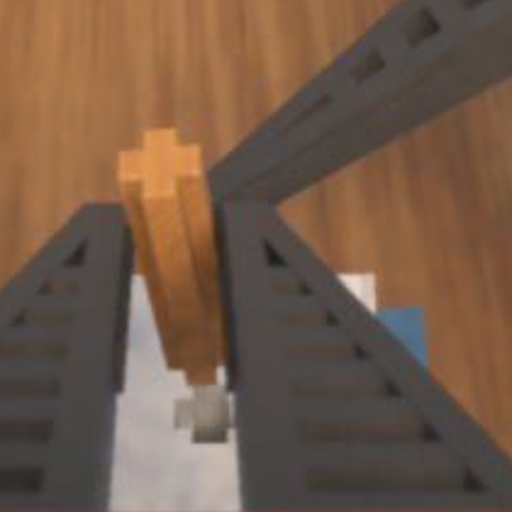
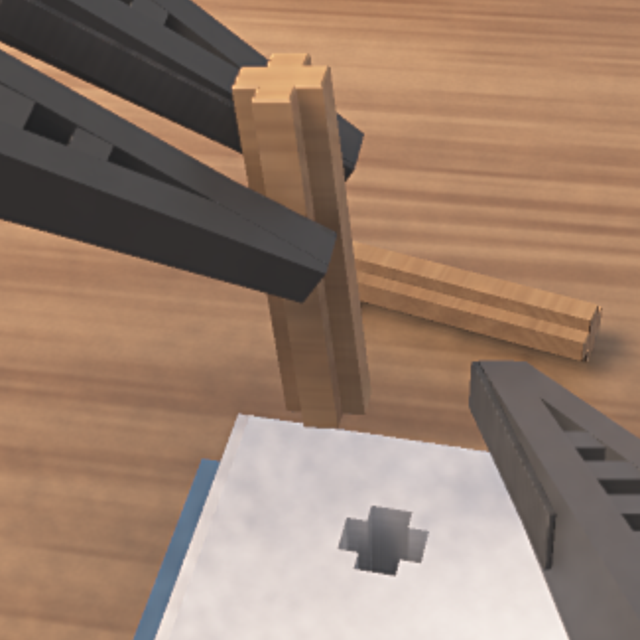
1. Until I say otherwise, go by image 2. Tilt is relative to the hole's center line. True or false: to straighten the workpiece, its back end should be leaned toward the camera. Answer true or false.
true
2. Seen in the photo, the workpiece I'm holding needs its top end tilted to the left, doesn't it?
No
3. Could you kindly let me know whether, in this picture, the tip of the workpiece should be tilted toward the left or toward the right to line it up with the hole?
The tip should be tilted toward the left.
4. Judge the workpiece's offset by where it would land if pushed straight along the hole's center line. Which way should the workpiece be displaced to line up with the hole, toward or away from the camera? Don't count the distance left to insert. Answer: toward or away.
toward
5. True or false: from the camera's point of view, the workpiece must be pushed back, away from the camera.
False
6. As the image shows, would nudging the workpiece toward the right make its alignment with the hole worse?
No
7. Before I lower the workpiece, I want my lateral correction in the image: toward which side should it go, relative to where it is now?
The right.
